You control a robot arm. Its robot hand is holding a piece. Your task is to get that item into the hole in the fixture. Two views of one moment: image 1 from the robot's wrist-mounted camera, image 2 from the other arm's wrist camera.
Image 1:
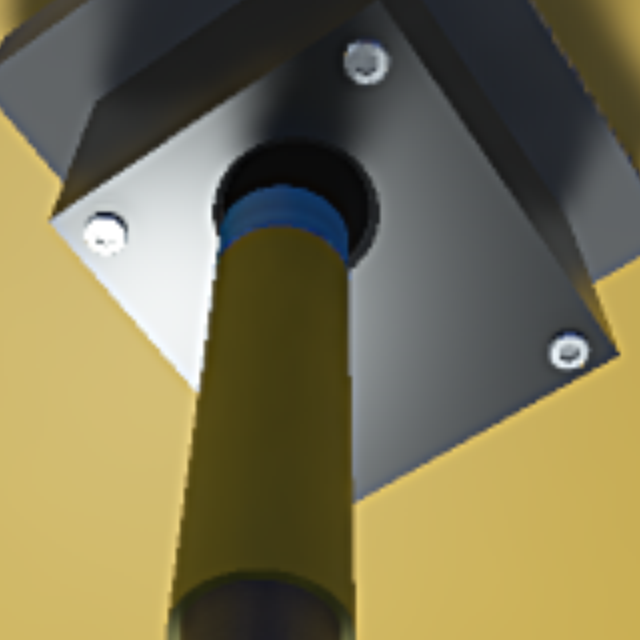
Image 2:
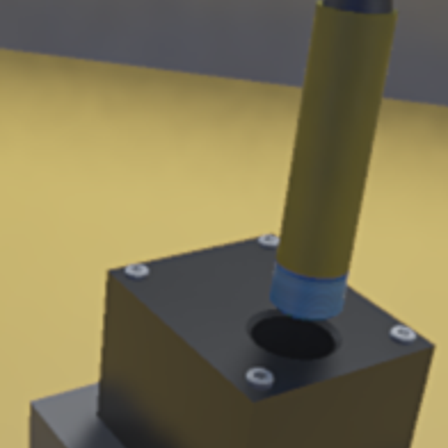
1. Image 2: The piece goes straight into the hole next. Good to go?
No. Tilt the piece's rear end 5° towards the camera, pivoting on its leading end. Shift the piece 1.5 mm left. Then slide it straight in.
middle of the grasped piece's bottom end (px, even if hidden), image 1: [283, 239]
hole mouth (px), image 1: [296, 214]
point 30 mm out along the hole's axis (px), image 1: [294, 325]
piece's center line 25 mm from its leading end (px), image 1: [277, 353]
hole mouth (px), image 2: [293, 333]
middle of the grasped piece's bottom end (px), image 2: [305, 305]
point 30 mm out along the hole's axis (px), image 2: [313, 217]
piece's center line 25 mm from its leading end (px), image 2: [323, 203]
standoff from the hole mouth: 7.6 mm
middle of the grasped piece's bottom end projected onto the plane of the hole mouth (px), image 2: [300, 333]
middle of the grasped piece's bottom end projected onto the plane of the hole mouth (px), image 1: [284, 214]
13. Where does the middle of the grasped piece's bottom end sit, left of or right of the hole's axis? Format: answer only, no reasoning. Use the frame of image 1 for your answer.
left
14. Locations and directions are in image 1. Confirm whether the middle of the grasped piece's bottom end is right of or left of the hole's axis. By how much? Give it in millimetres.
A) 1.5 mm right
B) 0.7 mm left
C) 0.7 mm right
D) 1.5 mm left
D
